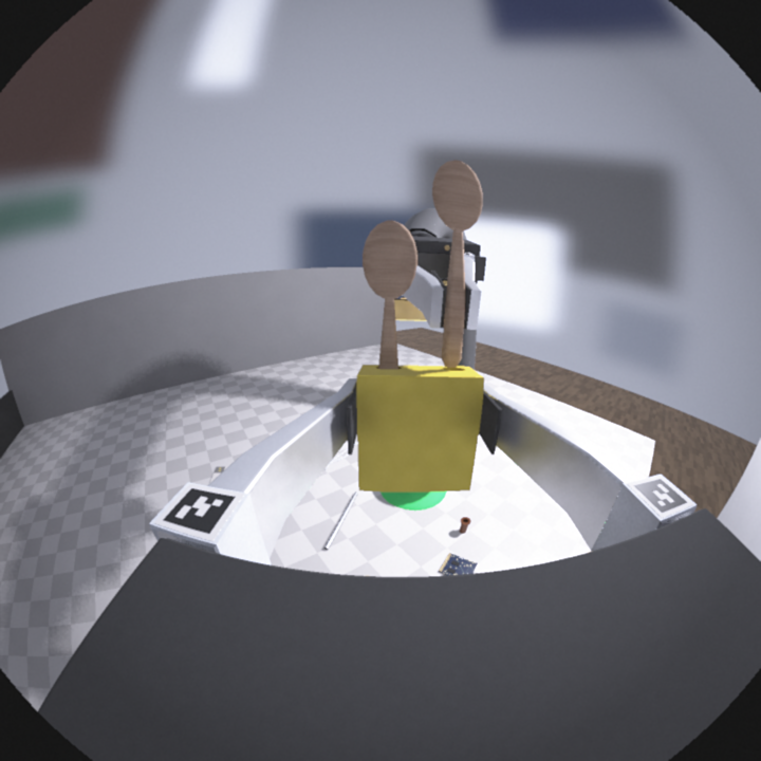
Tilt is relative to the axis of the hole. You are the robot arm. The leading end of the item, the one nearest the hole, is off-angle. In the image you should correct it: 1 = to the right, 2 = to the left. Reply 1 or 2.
1
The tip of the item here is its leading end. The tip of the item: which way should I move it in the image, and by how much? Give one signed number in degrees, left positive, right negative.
-2°
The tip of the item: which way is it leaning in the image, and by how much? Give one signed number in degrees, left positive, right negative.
2°
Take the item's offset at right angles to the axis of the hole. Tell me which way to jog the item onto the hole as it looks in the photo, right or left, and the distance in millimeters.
Right, 1.6 millimeters
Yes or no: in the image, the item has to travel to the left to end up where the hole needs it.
No
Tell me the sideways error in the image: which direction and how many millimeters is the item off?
Left, 1.6 mm
